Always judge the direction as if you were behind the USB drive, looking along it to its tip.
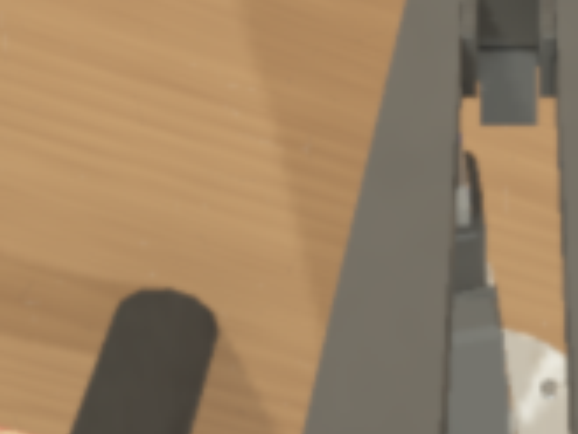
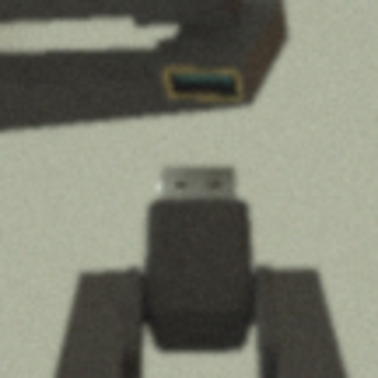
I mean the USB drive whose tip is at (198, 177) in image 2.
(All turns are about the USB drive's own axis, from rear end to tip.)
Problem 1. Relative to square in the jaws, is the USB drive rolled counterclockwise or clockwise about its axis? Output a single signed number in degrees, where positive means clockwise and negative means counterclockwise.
0

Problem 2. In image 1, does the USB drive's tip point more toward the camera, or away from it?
Toward

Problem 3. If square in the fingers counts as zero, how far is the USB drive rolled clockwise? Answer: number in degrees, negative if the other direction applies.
0
